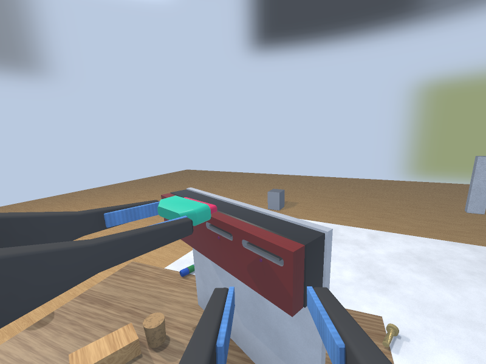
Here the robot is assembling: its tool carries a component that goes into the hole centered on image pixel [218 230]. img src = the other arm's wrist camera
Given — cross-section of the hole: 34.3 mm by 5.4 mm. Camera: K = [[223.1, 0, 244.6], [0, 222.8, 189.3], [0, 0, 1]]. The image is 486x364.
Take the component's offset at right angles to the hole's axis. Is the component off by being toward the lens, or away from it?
Toward the lens, 7.5 mm.

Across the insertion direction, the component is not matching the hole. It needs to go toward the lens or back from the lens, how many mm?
Back from the lens, 7.5 mm.

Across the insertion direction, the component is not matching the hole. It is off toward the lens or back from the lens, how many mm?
Toward the lens, 7.5 mm.

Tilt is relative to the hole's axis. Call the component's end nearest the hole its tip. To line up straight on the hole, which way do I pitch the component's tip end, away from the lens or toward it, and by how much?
Toward the lens, 9°

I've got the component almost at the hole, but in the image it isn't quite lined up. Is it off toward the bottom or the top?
top

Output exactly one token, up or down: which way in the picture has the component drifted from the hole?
up

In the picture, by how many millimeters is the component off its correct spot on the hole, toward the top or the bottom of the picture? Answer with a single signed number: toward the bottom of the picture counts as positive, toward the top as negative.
-21.9 mm

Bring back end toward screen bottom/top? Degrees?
Toward screen top, 4°

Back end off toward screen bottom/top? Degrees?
Toward screen bottom, 4°

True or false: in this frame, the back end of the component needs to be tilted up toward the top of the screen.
True
